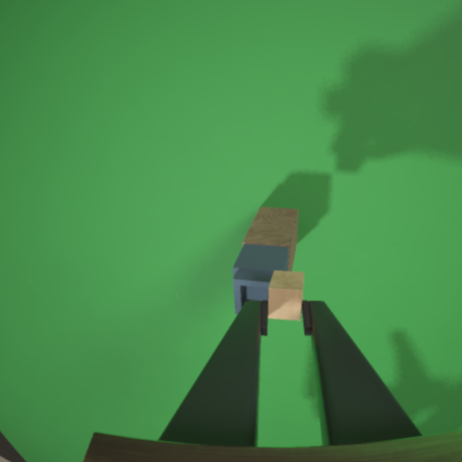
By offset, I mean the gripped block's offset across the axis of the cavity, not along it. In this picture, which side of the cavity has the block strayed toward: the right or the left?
It has strayed toward the right.

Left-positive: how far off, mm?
-14.3 mm

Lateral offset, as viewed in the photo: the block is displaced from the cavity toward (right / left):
Right

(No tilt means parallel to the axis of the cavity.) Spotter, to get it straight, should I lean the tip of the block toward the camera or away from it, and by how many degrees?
Toward the camera, 11°

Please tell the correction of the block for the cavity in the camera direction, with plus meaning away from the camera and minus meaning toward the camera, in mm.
+19.9 mm

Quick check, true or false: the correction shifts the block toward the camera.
False

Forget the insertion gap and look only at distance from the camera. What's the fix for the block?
Move it away from the camera.
